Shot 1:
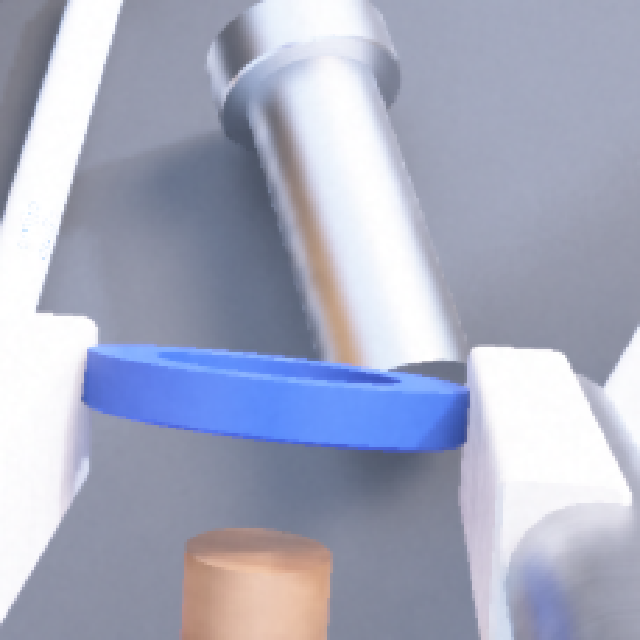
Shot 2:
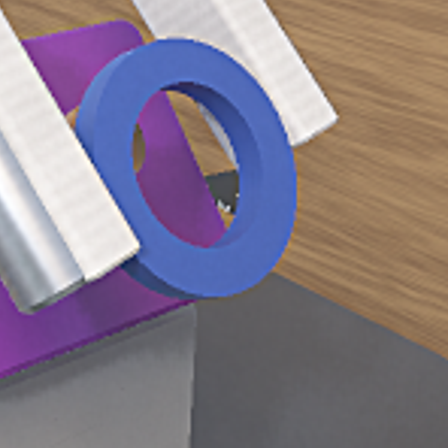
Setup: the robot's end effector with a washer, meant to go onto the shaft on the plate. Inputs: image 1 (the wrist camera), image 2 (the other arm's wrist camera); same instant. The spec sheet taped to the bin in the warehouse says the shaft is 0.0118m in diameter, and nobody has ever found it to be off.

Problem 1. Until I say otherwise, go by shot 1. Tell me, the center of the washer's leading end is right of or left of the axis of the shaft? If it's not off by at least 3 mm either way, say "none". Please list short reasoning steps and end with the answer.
Leading end at (272, 422), shaft at (258, 550)
Gap along the axis ≈ 8.5 mm
Pushed straight on, it lands at (267, 522)
Its miss has a component of 7.3 px right
Scale that way ≈ 12.12 px/mm
Offset = 7.3 / 12.12 = 0.6 mm
Answer: none
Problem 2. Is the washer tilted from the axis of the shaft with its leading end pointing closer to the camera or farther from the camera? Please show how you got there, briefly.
If it were straight, the washer would be seen about 77° from end-on
It's seen about 85° from end-on
Its tail end leans 85 - 77 = 8° farther from the camera, so its leading end points closer to the camera
Answer: closer
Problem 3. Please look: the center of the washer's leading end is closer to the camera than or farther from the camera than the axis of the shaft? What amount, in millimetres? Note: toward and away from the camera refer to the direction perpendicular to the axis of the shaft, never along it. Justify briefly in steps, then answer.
Shot 1: leading end at (272, 422), shaft at (258, 550)
Shot 2: leading end at (176, 170), shaft at (109, 138)
Let g be the gap along the axis, d the offset away from shot 1's camera, and s the offset to the right in shot 1
s ≈ 0.6 mm
In shot 1 it looks 10.4 mm out along the axis: 0.96 g + 0.29 d = 10.4
In shot 2 it looks 7.8 mm across the axis (down is positive): 1.0 d + 0.01 s = 7.8
Solving: g = 8.5 mm, d = 7.8 mm
Answer: farther, 7.8 mm
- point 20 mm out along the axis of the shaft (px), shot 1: (271, 301)
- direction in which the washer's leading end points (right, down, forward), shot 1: [-0.11, 0.98, -0.14]
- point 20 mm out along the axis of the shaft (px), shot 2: (199, 82)
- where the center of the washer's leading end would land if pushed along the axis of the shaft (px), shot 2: (138, 190)
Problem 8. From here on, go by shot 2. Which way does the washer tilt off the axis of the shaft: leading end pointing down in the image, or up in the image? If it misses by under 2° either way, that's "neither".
up
